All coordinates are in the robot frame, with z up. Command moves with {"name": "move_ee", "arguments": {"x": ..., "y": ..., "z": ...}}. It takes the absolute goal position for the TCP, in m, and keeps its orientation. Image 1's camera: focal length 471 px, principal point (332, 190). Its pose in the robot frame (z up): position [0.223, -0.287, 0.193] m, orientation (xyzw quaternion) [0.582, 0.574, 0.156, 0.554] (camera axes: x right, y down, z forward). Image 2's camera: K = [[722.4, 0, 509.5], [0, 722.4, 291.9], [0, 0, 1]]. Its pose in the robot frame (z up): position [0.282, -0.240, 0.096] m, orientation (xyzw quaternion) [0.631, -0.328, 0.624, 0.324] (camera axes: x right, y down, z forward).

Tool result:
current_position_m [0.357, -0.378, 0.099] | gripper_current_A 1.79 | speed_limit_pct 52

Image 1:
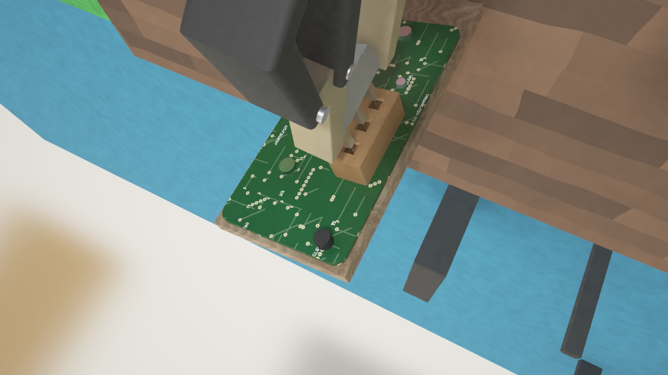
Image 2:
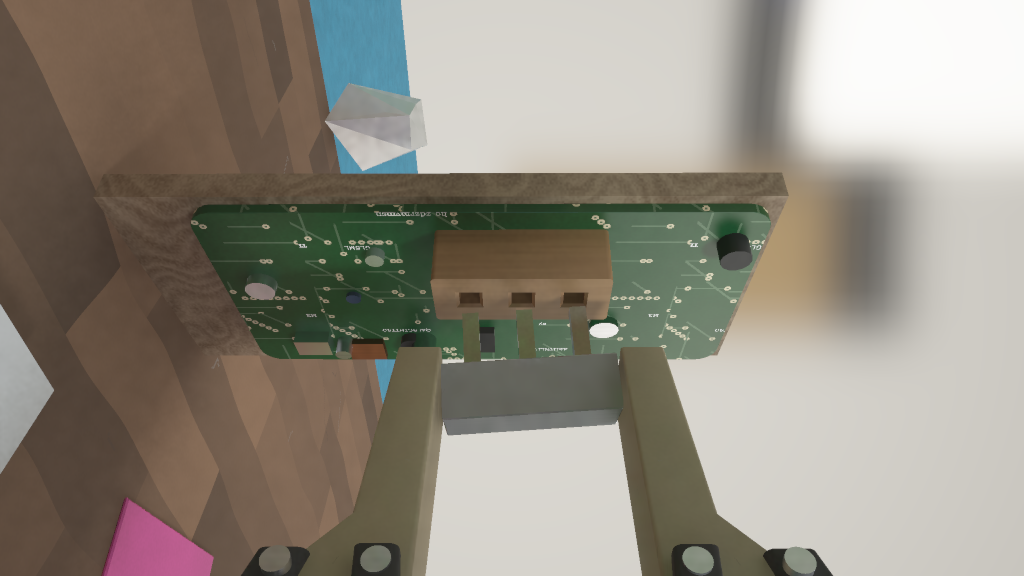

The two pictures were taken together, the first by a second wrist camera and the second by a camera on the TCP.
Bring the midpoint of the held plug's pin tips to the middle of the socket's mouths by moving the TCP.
{"name": "move_ee", "arguments": {"x": 0.361, "y": -0.379, "z": 0.099}}
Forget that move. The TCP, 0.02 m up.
{"name": "move_ee", "arguments": {"x": 0.357, "y": -0.378, "z": 0.119}}
